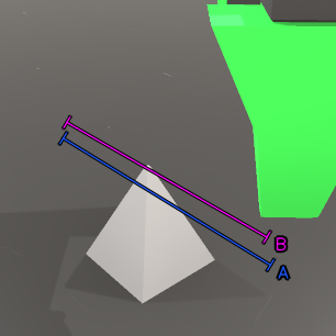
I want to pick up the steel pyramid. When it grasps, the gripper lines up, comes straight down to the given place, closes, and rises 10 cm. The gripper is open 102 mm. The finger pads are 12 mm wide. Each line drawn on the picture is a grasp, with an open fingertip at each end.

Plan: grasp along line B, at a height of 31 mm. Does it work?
Yes
